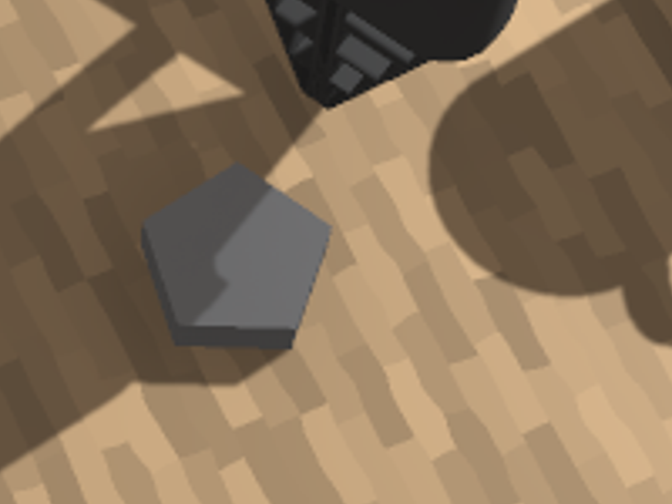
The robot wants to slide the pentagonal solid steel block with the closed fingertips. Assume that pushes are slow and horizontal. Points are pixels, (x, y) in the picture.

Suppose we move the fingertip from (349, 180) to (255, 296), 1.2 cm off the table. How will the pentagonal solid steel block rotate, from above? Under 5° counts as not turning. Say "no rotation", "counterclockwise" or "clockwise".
clockwise
